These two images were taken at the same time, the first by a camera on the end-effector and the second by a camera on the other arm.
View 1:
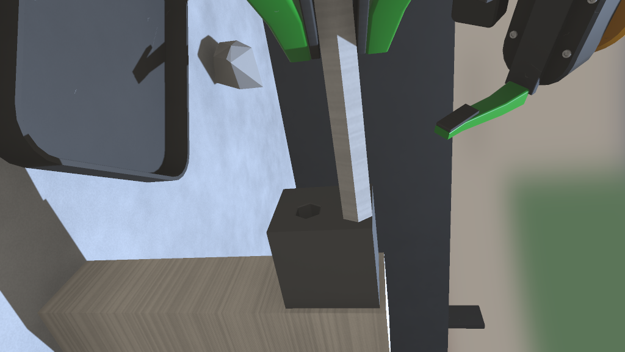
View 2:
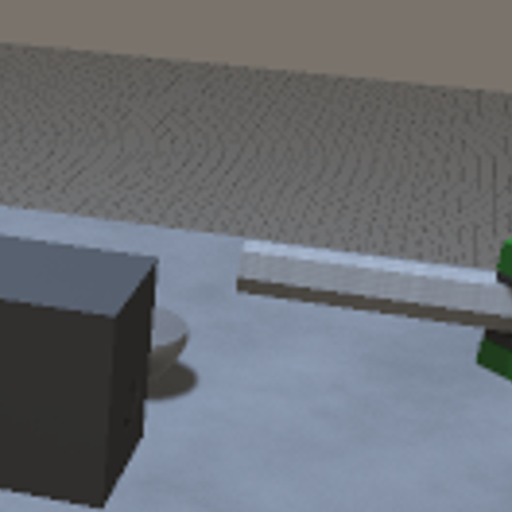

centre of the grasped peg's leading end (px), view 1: [357, 212]
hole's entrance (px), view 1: [308, 210]
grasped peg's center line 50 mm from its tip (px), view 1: [336, 32]
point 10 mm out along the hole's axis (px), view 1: [303, 187]
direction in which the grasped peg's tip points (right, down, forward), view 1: [0.15, 0.88, 0.46]
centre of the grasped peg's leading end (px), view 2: [241, 266]
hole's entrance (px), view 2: [131, 404]
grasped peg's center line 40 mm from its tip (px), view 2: [464, 297]
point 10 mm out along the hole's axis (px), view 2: [185, 413]
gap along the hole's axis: 14 mm
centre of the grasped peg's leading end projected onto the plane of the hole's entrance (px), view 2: [170, 256]
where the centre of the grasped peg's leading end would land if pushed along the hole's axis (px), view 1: [361, 249]

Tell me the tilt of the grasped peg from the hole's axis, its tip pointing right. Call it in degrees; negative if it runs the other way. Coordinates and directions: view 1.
0

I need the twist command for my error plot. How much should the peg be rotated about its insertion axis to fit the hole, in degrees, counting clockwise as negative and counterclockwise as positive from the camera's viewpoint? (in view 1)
-6°

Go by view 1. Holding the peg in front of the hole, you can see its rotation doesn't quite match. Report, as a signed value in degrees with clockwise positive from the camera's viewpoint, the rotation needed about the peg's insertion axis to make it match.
+6 degrees

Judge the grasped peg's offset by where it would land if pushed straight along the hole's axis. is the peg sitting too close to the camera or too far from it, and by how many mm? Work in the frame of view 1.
too close to the camera, 26 mm

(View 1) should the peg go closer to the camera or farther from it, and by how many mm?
farther from the camera, 26 mm

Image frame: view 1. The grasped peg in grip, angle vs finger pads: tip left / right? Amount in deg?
right, 2°

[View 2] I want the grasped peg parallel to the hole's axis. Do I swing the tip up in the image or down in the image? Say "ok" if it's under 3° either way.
ok
